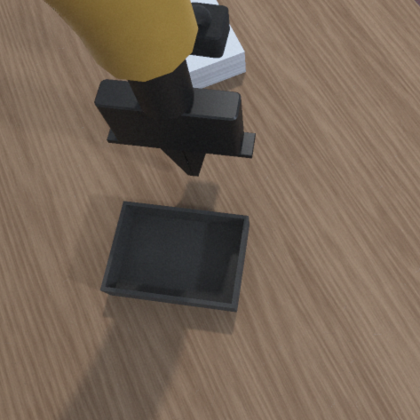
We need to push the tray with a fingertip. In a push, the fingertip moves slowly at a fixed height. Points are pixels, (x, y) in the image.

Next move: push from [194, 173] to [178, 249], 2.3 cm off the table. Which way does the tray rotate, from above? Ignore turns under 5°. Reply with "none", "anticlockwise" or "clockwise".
none
